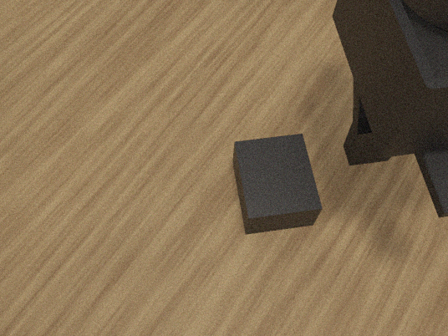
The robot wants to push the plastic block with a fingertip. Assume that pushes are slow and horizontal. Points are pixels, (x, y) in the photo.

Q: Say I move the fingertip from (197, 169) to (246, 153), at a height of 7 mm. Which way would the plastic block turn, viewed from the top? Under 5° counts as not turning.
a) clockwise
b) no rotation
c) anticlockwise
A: a
